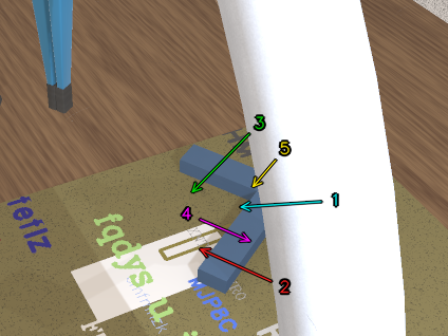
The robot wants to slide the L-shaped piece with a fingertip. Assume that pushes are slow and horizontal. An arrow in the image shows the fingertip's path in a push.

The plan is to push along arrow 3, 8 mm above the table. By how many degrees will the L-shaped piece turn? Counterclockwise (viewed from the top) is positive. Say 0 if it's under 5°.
31
